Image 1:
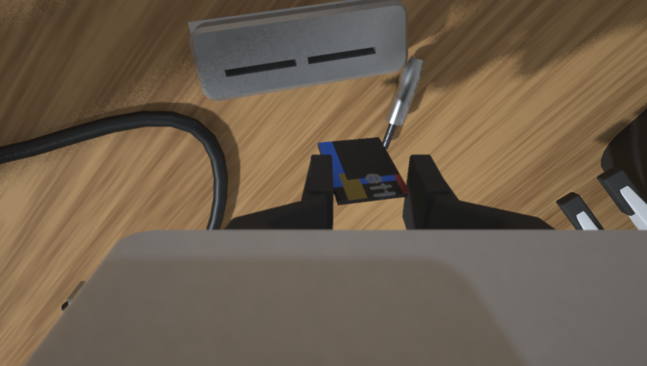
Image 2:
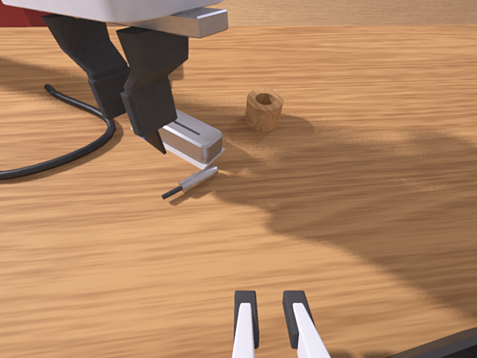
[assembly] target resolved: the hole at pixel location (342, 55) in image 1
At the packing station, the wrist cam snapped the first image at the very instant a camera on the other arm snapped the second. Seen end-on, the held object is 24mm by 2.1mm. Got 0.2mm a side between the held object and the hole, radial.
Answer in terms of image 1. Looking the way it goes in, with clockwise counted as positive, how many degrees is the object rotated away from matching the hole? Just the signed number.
+6
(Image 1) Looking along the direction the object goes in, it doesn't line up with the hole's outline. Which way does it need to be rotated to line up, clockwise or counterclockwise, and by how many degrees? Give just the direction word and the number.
counterclockwise 6
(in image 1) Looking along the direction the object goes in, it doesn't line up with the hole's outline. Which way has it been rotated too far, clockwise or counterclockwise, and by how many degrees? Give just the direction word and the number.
clockwise 6
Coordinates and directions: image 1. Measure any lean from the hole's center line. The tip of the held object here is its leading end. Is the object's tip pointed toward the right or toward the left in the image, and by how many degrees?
Toward the left, 2°
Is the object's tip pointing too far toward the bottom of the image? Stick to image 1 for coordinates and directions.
No
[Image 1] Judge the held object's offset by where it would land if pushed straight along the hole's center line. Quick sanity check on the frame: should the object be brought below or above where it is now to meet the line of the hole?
Above
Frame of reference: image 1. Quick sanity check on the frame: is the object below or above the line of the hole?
Below
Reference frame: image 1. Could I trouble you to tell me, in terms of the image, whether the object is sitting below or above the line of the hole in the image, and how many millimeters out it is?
Below, 31.1 mm
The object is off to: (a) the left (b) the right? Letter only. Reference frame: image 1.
b
